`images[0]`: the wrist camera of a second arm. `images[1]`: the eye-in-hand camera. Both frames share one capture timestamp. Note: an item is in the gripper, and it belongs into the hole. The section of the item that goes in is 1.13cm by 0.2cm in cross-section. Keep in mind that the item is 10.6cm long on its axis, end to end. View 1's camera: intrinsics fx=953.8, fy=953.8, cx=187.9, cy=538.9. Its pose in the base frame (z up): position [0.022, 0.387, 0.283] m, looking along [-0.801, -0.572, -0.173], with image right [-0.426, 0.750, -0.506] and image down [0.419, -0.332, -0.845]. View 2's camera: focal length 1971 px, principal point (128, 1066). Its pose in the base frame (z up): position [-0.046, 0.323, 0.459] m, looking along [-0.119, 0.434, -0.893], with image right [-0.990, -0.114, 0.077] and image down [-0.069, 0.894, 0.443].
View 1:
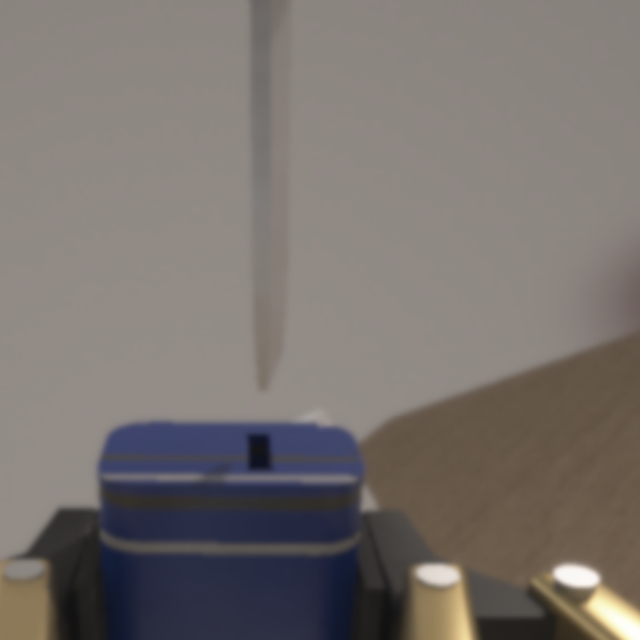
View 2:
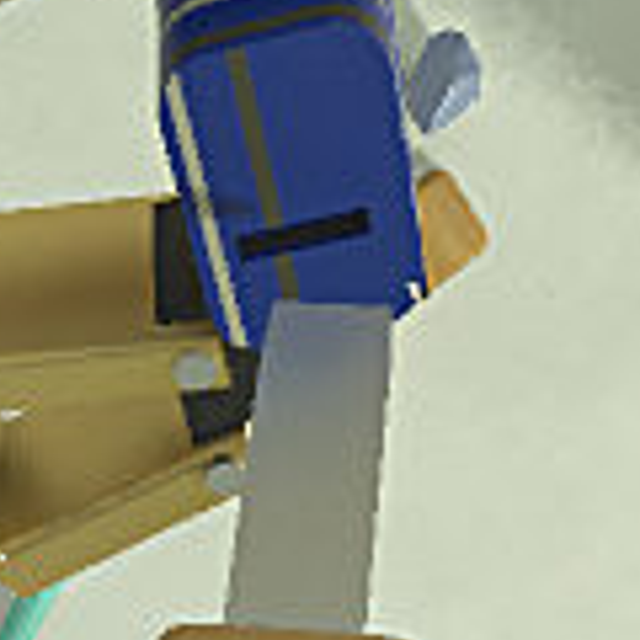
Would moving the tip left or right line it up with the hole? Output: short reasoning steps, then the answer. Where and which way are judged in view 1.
Tip at (270, 371), hole at (259, 451)
Gap along the axis ≈ 9.2 mm
Pushed straight in, it lands at (268, 445)
Its miss has a component of 8.9 px right
Scale that way ≈ 8.27 px/mm
Offset = 8.9 / 8.27 = 1.1 mm
Answer: Left
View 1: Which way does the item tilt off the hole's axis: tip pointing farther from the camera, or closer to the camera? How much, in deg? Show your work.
If it were straight, the item would be seen about 73° from end-on
It's seen about 65° from end-on
Its rear end leans 73 - 65 = 8° closer to the camera, so its tip points farther from the camera
Answer: Farther, 8°
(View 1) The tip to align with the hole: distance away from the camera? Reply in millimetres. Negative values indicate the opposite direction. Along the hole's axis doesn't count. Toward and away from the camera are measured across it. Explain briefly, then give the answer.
View 1: tip at (270, 371), hole at (259, 451)
View 2: tip at (333, 308), hole at (302, 235)
Let g be the gap along the axis, d the offset away from view 1's camera, and s the offset to the right in view 1
s ≈ 1.1 mm
In view 1 it looks 9.4 mm out along the axis: 0.93 g + 0.38 d = 9.4
In view 2 it looks 2.2 mm across the axis (right is positive): 1.0 d + 0.08 s = 2.2
Solving: g = 9.2 mm, d = 2.1 mm
Answer: -2.1
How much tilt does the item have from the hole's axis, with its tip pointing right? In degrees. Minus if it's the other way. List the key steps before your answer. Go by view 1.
Tip at (270, 371)
30 mm back along its center line: (271, 94)
If it were straight, that would be at (279, 90)
The difference has a component of 8.1 px left
At about 9.89 px/mm, that's 8.1 / 9.89 = 0.8 mm
Its rear end leans asin(0.8 / 30) = 2° that way, so its tip points right
Answer: 2
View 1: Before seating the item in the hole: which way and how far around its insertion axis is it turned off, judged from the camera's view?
clockwise 12°
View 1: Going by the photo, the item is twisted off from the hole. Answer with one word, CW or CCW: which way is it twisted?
CW
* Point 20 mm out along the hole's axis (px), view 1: (264, 283)
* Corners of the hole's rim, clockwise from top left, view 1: (246, 433), (269, 433), (273, 471), (248, 471)
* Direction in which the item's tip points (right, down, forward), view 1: [0.05, 0.82, 0.57]
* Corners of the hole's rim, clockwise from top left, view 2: (233, 237), (366, 206), (371, 234), (240, 263)
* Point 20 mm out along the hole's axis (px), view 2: (313, 387)
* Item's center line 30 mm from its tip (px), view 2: (303, 554)
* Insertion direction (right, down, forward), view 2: [0.00, -0.86, 0.51]
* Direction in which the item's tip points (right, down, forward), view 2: [0.13, -0.86, 0.50]
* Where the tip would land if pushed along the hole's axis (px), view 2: (327, 241)
